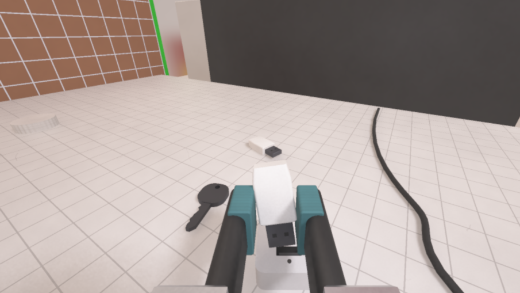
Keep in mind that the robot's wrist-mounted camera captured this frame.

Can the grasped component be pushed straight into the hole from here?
No. Tilt the grasped component's back end 9.8° to the right and 17.6° toward the viewer, pivoting on its tip. Move the grasped component 3.1 mm to the right and 4.6 mm away from the viewer. Then guide it straight in.
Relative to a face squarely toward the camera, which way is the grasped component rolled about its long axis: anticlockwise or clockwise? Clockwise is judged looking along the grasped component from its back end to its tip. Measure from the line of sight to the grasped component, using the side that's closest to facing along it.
clockwise
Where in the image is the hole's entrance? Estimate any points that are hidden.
(288, 251)
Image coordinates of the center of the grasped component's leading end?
(282, 243)
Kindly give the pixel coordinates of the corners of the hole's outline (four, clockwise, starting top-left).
(276, 246), (300, 246), (302, 255), (276, 255)
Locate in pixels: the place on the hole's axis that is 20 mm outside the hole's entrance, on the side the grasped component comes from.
(289, 221)
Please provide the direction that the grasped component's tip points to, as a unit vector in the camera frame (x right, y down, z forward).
[0.15, 0.98, 0.14]
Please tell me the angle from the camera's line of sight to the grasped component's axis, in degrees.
55.7°
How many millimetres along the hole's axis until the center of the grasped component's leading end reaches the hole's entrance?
11.1 mm
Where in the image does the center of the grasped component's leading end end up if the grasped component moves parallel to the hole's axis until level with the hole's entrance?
(282, 259)
